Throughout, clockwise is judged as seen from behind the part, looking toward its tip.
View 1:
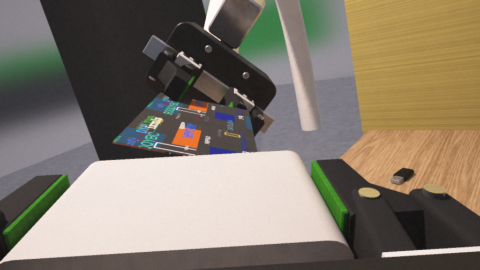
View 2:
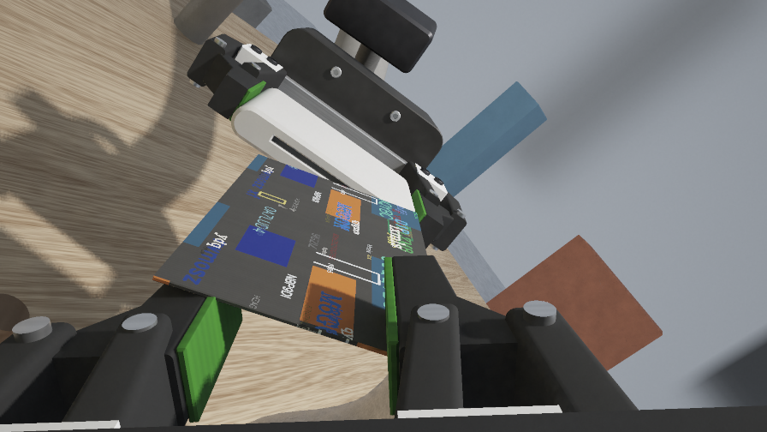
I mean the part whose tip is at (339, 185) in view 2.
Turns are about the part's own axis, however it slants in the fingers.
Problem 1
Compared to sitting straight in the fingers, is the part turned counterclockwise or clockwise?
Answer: clockwise
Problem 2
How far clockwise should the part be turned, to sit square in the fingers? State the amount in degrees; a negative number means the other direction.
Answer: -23.0
